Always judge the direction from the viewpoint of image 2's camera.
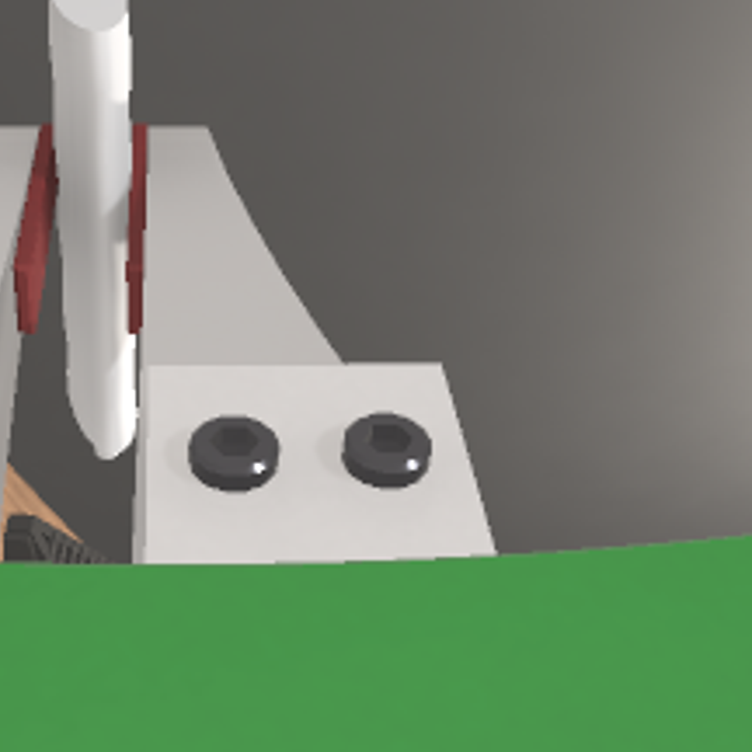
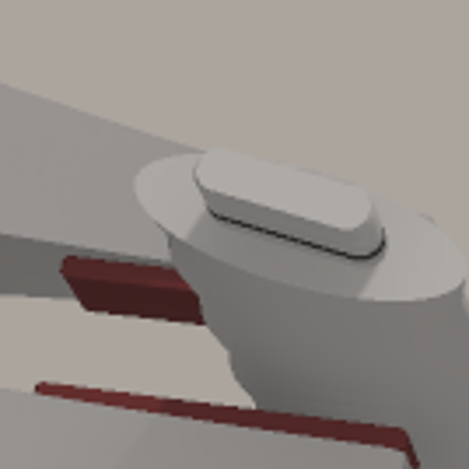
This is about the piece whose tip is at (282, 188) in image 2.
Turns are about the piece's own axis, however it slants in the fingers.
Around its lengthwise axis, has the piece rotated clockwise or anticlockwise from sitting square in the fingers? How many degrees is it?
clockwise, 10°

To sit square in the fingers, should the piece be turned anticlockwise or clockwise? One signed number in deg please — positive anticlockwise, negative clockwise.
10
